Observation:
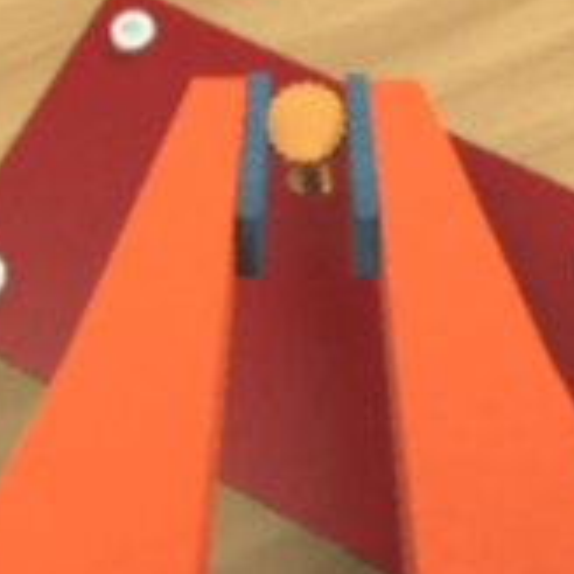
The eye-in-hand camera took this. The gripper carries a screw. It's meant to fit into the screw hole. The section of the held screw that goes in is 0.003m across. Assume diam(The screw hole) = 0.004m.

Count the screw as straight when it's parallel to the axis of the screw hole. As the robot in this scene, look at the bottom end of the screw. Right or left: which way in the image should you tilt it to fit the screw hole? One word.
left
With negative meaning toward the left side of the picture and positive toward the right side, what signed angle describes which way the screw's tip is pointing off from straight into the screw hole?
+3°
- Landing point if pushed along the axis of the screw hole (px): (315, 222)
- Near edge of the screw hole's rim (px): (305, 192)
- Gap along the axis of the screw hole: 11.6 mm
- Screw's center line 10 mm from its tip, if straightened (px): (316, 148)
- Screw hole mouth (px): (305, 174)
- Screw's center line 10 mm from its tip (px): (311, 154)
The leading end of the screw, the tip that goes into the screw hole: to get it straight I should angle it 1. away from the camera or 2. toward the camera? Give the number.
2
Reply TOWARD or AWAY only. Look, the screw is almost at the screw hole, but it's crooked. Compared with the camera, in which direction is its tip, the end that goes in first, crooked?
AWAY
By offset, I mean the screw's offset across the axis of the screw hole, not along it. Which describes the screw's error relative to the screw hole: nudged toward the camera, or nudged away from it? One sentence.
It's nudged toward the camera.
